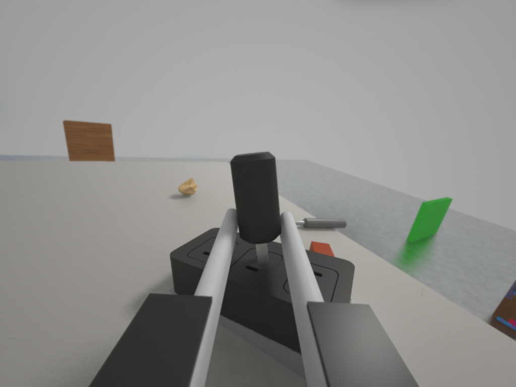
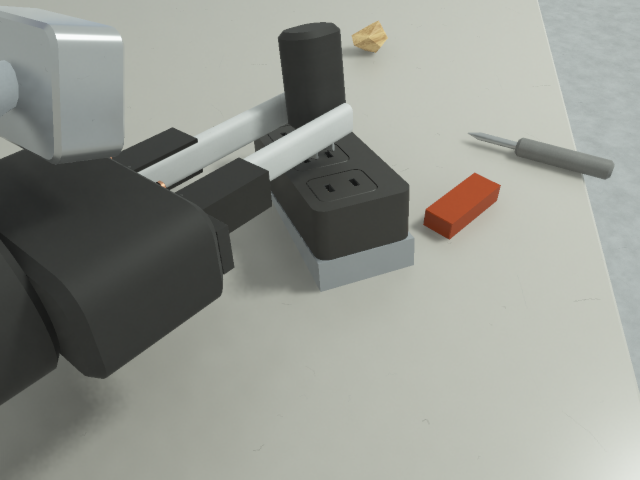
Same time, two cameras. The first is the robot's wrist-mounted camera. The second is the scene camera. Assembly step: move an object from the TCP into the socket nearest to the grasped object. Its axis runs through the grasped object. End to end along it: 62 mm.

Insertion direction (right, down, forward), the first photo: [0.00, 0.96, 0.28]
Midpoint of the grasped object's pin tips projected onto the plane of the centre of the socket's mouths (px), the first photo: (263, 263)
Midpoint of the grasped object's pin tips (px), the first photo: (263, 259)
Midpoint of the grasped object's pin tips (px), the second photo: (321, 154)
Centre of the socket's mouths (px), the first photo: (257, 262)
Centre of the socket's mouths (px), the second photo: (316, 156)

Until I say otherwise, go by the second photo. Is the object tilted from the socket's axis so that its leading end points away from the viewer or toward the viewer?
Toward

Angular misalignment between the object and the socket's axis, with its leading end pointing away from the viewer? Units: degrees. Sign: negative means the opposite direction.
-6
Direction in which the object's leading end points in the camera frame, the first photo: [0.10, 0.97, 0.22]

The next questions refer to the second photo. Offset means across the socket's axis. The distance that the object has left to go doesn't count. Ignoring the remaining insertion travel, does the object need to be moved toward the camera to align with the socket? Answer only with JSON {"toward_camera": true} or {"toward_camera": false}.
{"toward_camera": false}

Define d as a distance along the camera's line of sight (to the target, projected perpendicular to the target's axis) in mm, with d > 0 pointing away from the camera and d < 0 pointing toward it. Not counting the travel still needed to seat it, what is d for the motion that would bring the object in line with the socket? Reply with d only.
3
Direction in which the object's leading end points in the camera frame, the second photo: [0.09, 0.88, 0.47]

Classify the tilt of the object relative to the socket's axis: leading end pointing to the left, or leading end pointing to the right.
Right

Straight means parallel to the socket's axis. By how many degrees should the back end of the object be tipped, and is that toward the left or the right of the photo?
2°, toward the right.
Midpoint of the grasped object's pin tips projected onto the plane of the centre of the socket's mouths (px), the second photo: (321, 159)

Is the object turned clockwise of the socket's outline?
No.
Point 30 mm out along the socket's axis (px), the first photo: (257, 216)
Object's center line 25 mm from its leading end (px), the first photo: (259, 219)
